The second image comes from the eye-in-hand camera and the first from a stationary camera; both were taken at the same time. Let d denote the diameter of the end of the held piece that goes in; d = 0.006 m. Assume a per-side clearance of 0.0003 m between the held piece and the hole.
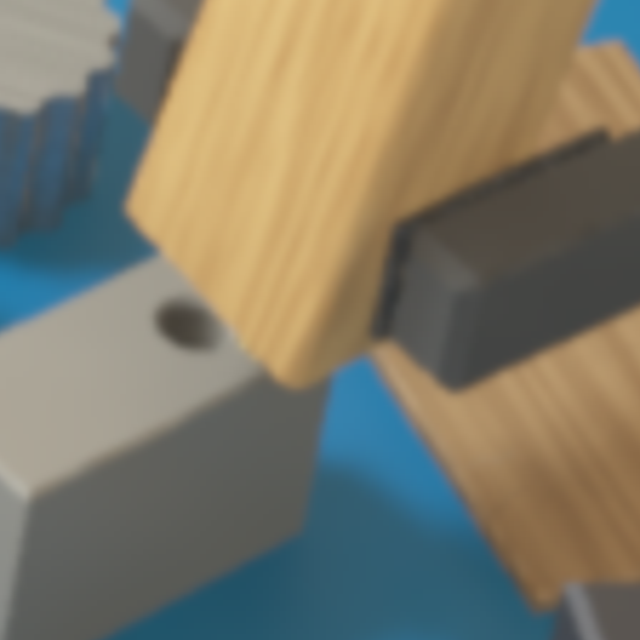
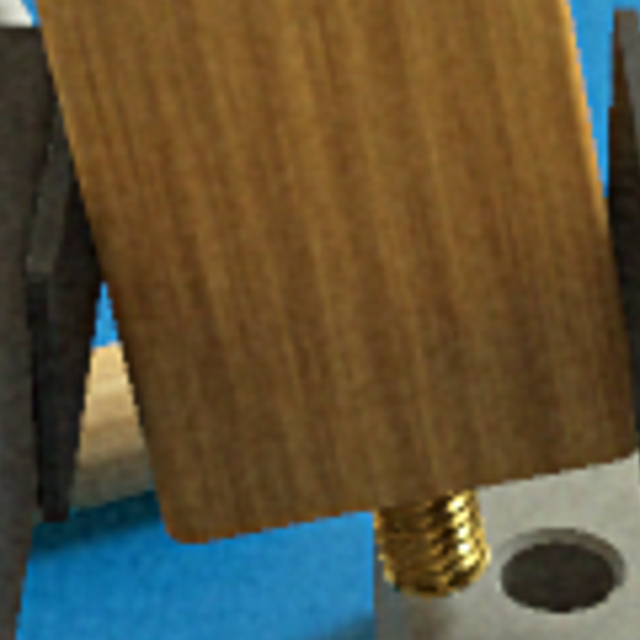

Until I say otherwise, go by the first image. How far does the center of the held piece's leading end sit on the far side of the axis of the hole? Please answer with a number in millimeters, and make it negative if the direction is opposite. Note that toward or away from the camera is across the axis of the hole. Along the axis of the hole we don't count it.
-3
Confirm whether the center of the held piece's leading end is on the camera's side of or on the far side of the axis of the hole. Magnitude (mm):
camera's side, 3 mm
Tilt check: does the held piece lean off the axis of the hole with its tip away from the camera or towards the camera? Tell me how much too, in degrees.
away, 8°
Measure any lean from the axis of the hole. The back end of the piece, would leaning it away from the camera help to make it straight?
Yes
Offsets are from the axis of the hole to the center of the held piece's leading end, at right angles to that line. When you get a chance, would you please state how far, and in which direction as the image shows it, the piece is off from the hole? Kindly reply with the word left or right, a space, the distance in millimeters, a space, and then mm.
right 7 mm
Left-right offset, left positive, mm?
-7 mm
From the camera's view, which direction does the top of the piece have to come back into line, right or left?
Left
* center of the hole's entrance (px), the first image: (194, 323)
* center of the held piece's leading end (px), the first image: (266, 338)
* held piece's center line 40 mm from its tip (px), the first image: (381, 52)
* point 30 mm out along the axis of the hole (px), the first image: (242, 72)
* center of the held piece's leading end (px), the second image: (437, 567)
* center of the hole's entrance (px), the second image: (557, 569)
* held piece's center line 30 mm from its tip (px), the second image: (336, 93)
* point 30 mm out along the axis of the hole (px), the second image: (571, 101)
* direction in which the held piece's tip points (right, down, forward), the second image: [0.15, 0.90, 0.41]
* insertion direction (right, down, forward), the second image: [-0.03, 0.91, 0.41]
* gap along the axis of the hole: 2 mm
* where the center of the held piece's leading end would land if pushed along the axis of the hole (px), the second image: (437, 601)
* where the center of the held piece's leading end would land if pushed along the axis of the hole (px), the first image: (262, 357)
